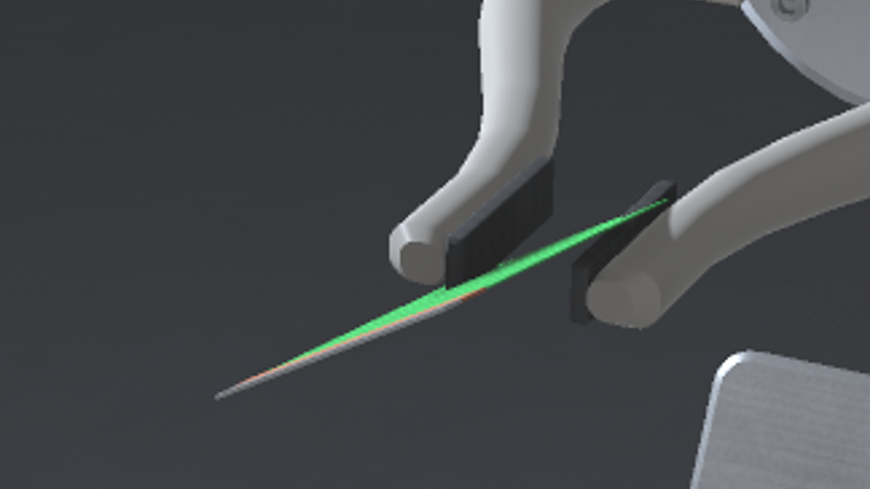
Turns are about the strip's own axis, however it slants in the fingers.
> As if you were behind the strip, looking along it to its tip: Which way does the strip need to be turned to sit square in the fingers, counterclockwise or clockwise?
Counterclockwise

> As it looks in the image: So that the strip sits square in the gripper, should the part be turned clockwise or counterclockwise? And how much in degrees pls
Clockwise, 31°

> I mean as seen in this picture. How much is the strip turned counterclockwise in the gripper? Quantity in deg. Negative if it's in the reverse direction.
31
